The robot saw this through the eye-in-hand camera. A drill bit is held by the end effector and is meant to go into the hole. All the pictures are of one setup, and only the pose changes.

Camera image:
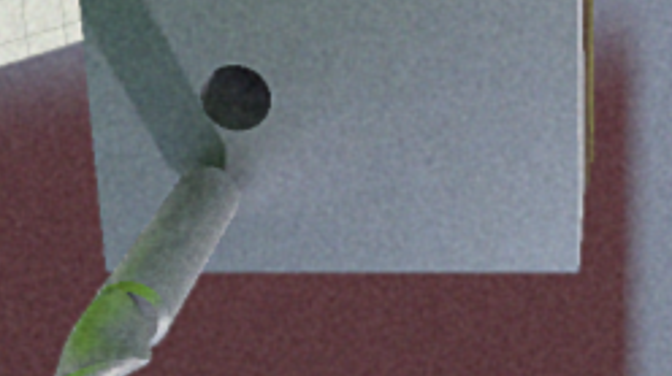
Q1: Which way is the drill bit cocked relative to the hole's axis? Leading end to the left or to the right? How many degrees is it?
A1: 2 degrees left

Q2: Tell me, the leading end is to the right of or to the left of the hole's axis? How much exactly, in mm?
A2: 4.1 mm left

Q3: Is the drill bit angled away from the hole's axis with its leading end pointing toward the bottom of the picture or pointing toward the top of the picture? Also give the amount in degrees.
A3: 0 degrees

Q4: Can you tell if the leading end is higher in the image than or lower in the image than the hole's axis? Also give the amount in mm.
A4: 13.6 mm lower

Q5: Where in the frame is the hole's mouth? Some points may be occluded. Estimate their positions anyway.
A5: [236, 98]

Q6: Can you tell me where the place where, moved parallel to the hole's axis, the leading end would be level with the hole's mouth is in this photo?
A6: [214, 185]

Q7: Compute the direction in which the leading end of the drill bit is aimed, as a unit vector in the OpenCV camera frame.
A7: [-0.04, -0.25, 0.97]

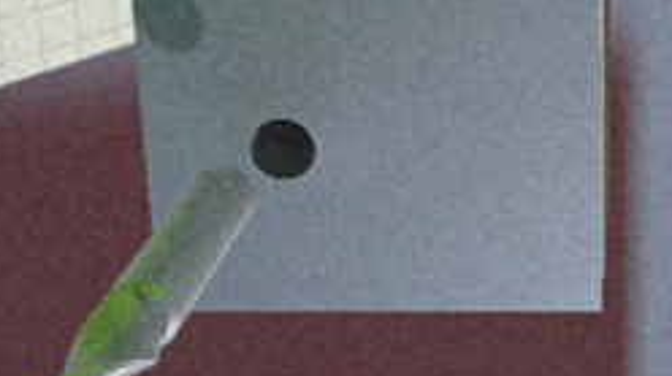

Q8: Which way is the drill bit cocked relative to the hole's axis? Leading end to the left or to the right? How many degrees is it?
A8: 0 degrees

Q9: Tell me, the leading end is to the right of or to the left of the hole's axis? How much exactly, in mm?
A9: 4.9 mm left

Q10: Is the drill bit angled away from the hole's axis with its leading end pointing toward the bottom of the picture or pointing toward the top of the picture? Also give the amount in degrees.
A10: 0 degrees

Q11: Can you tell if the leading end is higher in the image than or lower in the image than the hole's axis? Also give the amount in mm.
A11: 1.3 mm lower

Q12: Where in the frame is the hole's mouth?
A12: [282, 149]

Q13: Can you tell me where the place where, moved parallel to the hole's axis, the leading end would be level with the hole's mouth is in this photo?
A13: [251, 157]

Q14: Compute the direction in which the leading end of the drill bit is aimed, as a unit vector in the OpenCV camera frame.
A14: [0.00, -0.25, 0.97]

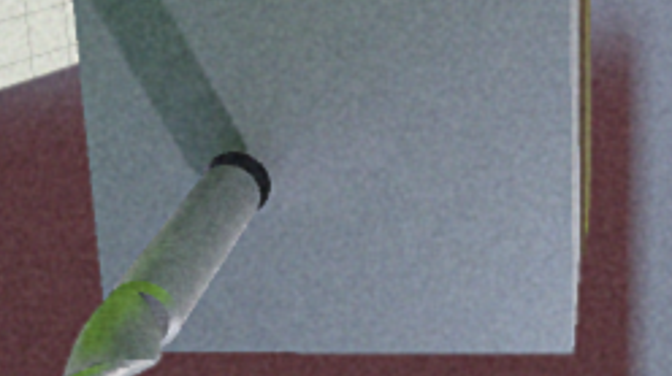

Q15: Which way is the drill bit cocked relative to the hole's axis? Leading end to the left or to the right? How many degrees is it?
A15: 0 degrees

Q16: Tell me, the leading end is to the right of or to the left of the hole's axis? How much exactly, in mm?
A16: 0.2 mm left

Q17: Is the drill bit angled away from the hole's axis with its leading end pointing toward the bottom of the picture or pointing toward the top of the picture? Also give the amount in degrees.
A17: 0 degrees

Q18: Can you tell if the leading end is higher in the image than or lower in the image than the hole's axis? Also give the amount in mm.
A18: 0.1 mm lower

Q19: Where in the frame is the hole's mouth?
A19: [236, 184]

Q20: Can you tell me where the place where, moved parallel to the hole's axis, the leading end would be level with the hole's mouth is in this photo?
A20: [235, 185]

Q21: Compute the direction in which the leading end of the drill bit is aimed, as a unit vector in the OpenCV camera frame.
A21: [0.01, -0.25, 0.97]

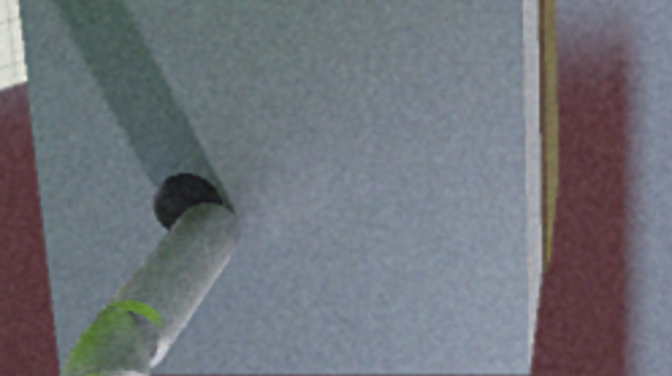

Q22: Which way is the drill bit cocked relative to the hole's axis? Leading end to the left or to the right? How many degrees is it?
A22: 2 degrees left

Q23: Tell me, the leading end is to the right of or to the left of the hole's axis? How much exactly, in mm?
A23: 3.2 mm right

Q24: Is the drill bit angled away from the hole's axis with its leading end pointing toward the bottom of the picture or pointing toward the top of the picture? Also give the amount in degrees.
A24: 5 degrees down

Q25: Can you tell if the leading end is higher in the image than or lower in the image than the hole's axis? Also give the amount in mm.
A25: 3.8 mm lower

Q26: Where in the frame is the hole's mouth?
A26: [187, 205]

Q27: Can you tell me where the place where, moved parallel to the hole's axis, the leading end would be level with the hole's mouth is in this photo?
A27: [211, 229]

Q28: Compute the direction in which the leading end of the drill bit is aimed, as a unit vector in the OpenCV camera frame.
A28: [-0.04, -0.16, 0.99]

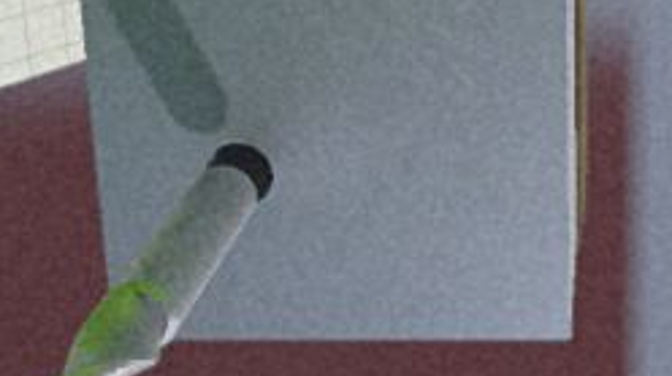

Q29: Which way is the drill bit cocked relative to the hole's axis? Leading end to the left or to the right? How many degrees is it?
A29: 0 degrees

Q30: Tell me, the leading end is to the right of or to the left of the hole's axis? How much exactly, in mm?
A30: 0.0 mm

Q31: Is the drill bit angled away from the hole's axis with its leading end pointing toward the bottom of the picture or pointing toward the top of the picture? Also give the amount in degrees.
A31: 0 degrees

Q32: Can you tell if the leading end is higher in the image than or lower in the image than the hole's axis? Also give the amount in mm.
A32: 0.0 mm

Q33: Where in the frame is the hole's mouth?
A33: [239, 174]

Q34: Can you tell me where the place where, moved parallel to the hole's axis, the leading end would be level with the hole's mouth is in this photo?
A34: [239, 174]

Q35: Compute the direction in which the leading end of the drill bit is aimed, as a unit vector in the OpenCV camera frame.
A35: [0.00, -0.25, 0.97]

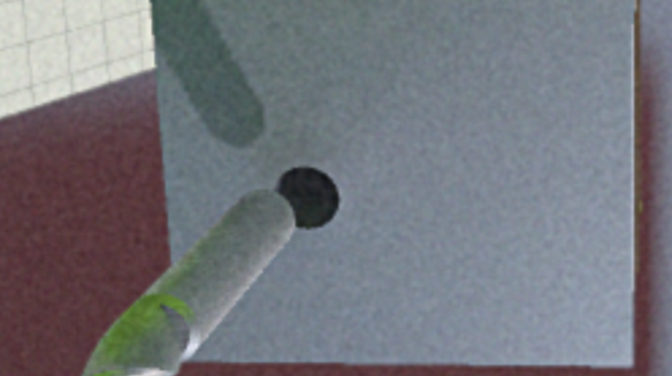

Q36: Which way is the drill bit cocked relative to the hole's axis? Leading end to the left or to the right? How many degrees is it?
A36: 3 degrees right

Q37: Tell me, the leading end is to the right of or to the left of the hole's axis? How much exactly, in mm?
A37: 3.9 mm left

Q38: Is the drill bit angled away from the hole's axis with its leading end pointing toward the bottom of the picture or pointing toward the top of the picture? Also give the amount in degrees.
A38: 2 degrees down

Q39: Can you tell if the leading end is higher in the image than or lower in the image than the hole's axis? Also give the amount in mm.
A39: 0.2 mm higher

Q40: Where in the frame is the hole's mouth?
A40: [306, 198]

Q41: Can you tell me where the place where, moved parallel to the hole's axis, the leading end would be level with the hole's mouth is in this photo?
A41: [280, 196]

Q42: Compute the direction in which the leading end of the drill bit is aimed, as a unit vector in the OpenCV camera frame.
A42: [0.08, -0.19, 0.98]

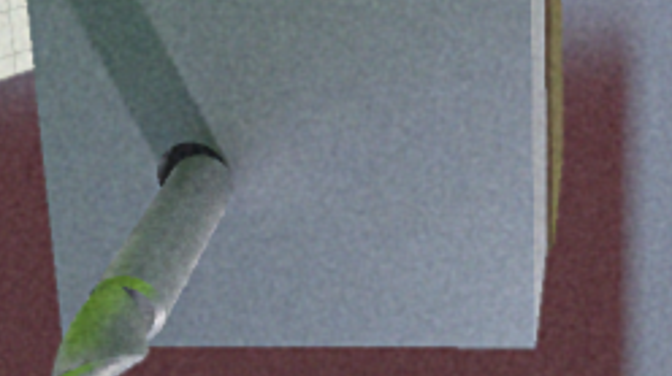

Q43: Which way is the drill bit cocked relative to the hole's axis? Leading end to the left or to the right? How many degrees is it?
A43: 3 degrees left

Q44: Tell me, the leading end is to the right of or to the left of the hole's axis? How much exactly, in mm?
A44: 1.6 mm right

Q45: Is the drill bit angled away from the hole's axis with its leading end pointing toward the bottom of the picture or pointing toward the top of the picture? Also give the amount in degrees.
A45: 1 degree up

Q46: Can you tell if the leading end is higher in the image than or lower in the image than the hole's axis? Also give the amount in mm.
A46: 1.0 mm lower

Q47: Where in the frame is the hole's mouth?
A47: [192, 174]

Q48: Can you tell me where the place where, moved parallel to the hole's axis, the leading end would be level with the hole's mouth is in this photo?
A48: [204, 181]

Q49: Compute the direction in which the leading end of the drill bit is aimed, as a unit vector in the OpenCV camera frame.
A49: [-0.05, -0.27, 0.96]

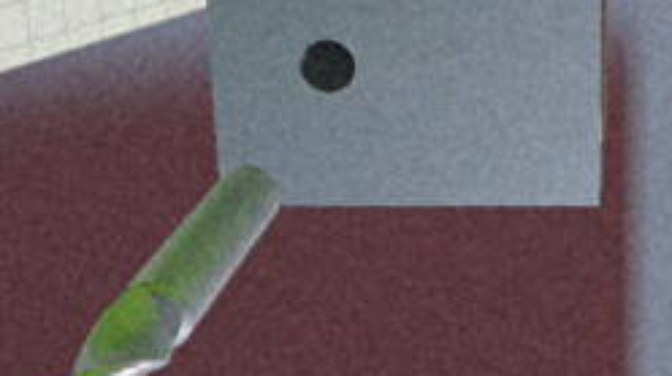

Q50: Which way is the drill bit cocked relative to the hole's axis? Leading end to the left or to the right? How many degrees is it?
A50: 3 degrees right

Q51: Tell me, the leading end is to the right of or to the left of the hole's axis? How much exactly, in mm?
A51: 0.5 mm left

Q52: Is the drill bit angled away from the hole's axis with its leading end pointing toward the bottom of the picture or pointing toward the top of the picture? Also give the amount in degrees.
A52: 0 degrees

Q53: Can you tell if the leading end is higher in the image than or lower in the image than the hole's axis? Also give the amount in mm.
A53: 2.4 mm lower

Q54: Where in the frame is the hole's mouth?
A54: [327, 66]

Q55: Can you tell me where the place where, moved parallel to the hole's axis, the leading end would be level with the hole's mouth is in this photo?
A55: [325, 79]

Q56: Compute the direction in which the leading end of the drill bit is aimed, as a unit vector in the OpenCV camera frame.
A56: [0.05, -0.25, 0.97]
